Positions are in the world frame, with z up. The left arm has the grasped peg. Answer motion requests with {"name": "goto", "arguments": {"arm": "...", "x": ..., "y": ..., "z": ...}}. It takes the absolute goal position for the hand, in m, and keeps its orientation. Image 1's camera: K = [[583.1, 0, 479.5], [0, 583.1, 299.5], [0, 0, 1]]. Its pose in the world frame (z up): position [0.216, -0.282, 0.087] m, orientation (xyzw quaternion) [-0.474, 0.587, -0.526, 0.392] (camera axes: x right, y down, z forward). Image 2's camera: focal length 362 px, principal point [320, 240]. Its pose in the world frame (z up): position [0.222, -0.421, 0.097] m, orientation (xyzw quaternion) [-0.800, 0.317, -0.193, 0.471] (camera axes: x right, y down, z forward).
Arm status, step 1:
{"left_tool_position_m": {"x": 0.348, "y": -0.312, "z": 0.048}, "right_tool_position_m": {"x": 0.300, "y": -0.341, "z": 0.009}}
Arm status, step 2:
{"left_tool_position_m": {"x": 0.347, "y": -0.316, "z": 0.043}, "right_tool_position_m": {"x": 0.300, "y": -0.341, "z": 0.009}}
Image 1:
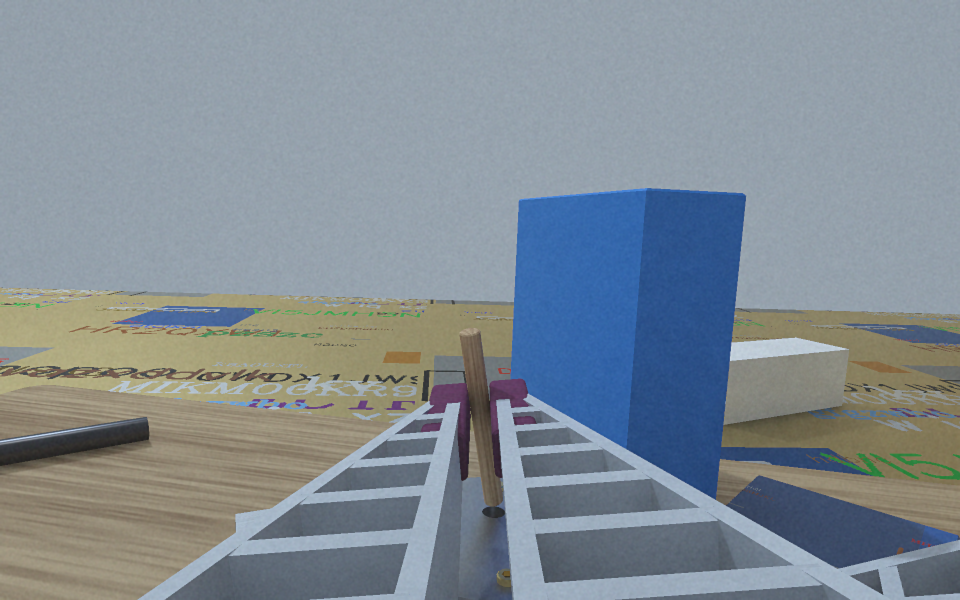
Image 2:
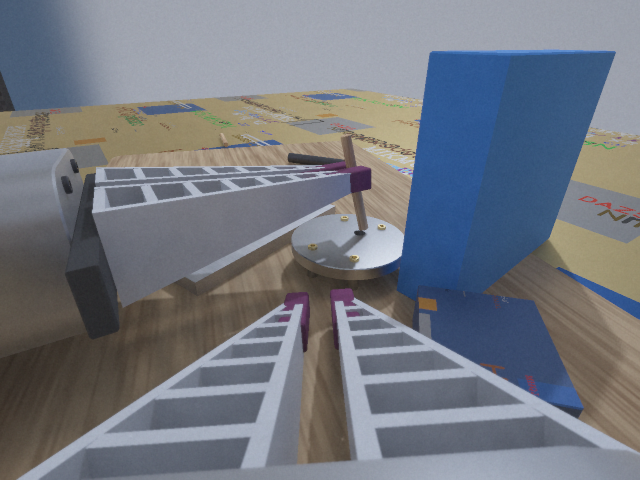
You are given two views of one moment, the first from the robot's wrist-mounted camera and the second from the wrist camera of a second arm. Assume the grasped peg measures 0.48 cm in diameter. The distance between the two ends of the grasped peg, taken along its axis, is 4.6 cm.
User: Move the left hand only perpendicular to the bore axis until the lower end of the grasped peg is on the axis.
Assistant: {"name": "goto", "arguments": {"arm": "left", "x": 0.345, "y": -0.315, "z": 0.043}}
